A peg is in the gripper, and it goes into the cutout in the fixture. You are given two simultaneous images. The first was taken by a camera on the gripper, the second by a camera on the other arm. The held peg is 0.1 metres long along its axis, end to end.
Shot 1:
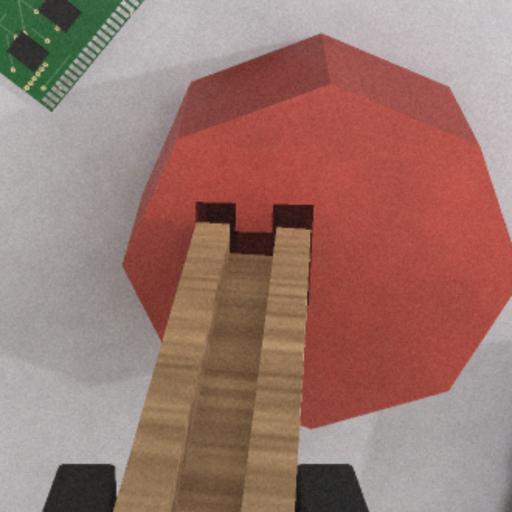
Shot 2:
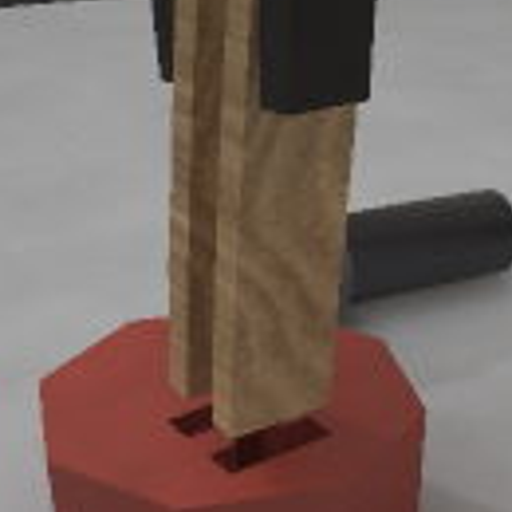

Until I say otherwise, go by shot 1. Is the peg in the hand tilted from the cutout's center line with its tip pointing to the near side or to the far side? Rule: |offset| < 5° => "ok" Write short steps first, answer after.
If it were straight, the peg would be seen about 32° from end-on
It's seen about 33° from end-on
Its rear end leans 33 - 32 = 1° to the far side, so its tip points to the near side
Answer: ok
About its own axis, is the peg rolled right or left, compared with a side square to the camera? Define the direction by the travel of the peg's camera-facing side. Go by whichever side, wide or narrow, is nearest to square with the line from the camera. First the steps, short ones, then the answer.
Across its tip, its midline runs from [202, 268] to [303, 275]
Square to the camera, that would run from [202, 263] to [302, 280]
So it's rolled about 7° left
Answer: left
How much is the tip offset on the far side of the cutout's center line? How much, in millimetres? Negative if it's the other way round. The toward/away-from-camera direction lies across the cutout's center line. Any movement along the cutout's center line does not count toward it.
0.0
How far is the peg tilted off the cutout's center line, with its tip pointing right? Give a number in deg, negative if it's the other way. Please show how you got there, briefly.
Tip at [252, 271]
50 mm back along its center line: [228, 423]
If it were straight, that would be at [247, 421]
The difference has a component of 19.2 px left
At about 5.66 px/mm, that's 19.2 / 5.66 = 3.4 mm
Its rear end leans asin(3.4 / 50) = 4° that way, so its tip points right
Answer: 4
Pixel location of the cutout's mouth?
[253, 254]
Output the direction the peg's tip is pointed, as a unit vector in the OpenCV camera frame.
[0.13, -0.42, 0.90]
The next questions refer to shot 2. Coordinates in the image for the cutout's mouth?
[248, 426]
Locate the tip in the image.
[248, 398]
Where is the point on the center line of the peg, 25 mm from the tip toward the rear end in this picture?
[252, 298]
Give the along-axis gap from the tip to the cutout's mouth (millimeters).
7.5
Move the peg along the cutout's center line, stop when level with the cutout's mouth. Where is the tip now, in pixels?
[248, 427]
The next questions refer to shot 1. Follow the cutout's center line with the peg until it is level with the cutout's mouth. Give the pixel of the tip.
[253, 254]
